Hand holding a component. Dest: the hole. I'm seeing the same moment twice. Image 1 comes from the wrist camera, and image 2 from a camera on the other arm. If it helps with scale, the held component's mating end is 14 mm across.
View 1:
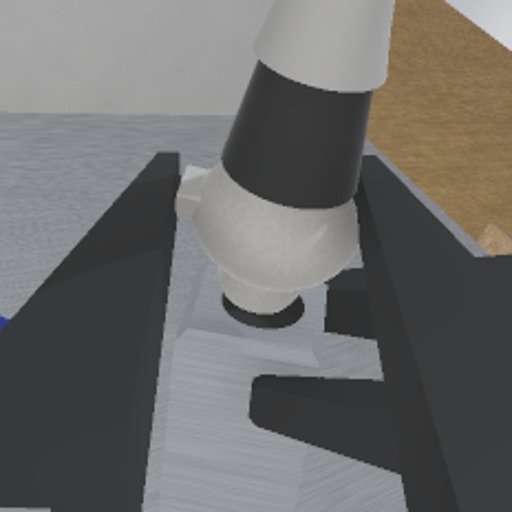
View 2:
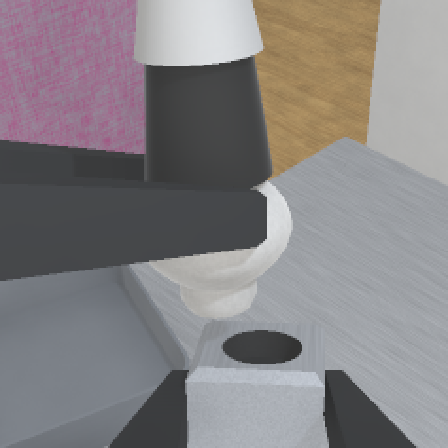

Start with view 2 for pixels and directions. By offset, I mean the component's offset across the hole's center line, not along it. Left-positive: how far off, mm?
7.9 mm

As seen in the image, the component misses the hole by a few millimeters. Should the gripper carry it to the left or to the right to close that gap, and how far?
To the right, 7.9 mm

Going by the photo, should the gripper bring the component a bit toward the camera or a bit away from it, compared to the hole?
A bit toward the camera, 2.0 mm.

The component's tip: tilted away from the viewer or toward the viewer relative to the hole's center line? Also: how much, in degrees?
Away, 5.9°

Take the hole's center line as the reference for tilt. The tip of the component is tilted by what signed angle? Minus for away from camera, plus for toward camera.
-5.9°

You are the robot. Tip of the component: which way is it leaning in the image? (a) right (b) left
a

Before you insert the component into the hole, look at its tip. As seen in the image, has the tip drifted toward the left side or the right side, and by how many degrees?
The right side, 3.5 degrees
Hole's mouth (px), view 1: (263, 302)
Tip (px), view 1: (256, 290)
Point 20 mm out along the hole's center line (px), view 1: (276, 205)
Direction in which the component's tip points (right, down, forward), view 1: [-0.20, 0.85, 0.49]
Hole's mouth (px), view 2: (262, 346)
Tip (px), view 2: (219, 302)
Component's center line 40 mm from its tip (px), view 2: (200, 72)
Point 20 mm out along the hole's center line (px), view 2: (264, 242)
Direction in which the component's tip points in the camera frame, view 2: [0.06, 0.82, 0.57]
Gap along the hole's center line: 8.0 mm
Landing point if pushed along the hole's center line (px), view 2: (220, 342)
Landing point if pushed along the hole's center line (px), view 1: (250, 328)

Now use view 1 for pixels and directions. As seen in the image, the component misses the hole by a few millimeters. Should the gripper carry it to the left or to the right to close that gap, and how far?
To the right, 1.5 mm

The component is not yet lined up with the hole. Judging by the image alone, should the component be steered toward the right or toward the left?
Toward the right
